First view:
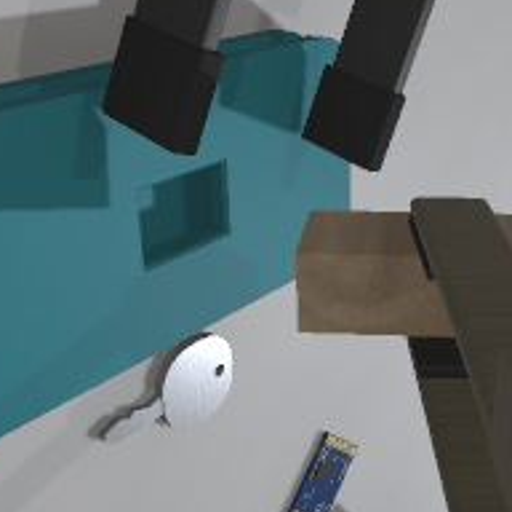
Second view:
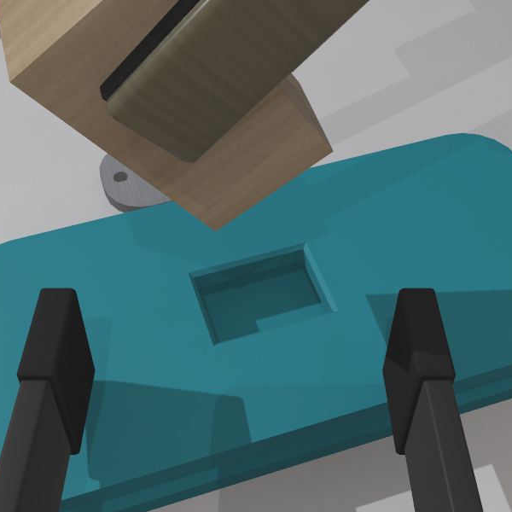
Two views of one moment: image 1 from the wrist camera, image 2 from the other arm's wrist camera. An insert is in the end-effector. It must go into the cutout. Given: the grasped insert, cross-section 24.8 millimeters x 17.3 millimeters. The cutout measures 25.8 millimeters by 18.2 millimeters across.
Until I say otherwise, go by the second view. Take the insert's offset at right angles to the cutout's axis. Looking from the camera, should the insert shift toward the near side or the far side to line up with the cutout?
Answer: Near side
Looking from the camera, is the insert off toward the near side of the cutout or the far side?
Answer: Far side
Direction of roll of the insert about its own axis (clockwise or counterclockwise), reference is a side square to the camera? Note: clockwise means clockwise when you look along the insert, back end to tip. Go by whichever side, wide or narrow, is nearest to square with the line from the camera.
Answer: clockwise
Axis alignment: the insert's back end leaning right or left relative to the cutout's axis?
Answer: left
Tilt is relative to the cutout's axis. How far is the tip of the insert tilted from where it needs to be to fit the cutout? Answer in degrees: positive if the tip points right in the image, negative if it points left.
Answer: +31°
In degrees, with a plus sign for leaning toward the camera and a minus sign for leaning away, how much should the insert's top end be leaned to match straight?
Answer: -13°
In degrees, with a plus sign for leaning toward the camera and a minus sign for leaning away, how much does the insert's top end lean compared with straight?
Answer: +13°
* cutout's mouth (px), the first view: [186, 213]
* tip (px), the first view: [304, 268]
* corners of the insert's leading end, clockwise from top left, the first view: [310, 209], [312, 281], [298, 332], [295, 253]
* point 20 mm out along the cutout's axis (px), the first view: [249, 235]
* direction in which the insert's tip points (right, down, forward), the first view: [-1.00, -0.02, 0.06]
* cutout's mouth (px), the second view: [261, 291]
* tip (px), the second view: [257, 157]
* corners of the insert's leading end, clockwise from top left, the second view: [191, 163], [299, 83], [333, 151], [215, 231]
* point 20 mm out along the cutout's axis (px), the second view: [261, 230]
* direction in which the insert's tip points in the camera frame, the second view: [0.52, 0.30, 0.80]
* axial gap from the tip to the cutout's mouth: 36 mm
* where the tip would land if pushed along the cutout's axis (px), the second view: [258, 281]
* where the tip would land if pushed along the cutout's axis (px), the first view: [186, 225]
